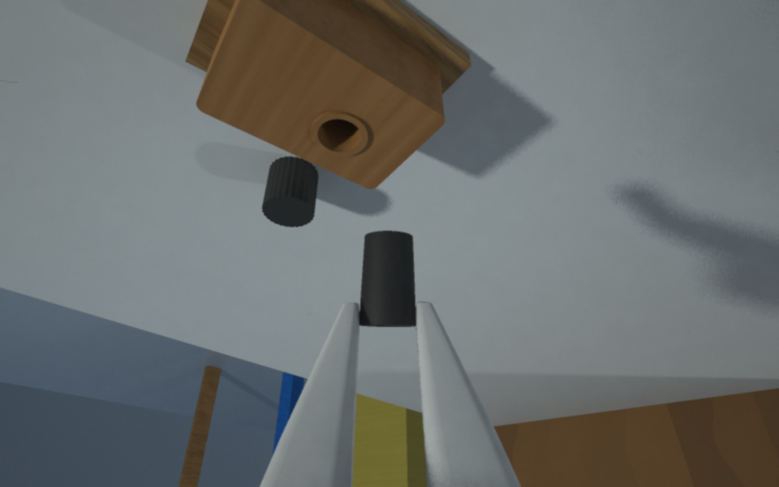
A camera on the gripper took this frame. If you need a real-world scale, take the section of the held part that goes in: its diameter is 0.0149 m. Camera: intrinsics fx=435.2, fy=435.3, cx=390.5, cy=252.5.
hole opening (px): (339,136)
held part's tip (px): (388,236)
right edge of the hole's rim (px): (361,137)
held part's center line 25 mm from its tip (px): (387,325)
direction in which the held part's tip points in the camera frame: [0.01, -0.98, 0.21]
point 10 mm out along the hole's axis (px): (337,157)
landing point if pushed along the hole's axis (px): (388,126)
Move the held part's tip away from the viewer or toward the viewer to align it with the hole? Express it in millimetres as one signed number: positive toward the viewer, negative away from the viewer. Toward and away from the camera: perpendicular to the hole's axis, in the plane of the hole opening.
-6.0
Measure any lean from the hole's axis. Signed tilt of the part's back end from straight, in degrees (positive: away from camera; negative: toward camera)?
+19.9°
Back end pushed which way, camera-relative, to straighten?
Toward the camera.
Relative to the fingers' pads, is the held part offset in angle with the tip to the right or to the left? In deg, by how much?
right, 1.6°
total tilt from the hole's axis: 19.9°
